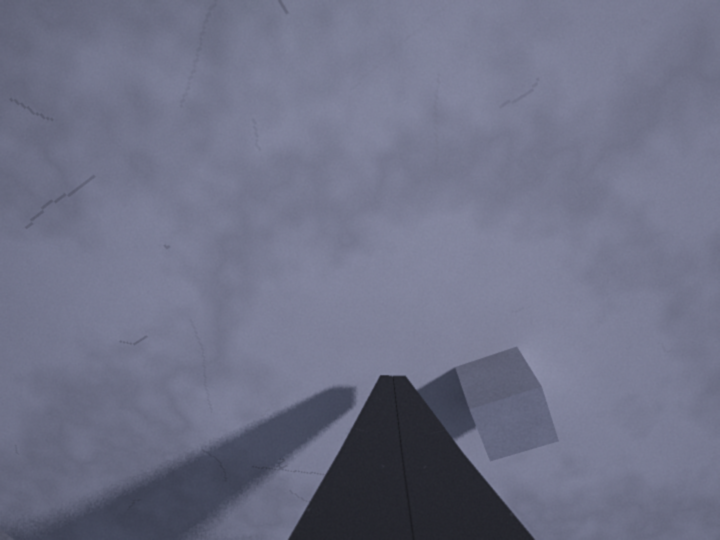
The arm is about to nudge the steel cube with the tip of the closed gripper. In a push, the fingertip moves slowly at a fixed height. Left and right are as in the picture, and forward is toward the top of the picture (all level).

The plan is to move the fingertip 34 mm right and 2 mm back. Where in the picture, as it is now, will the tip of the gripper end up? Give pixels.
(503, 390)

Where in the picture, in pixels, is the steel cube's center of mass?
(504, 401)

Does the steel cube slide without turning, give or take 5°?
No
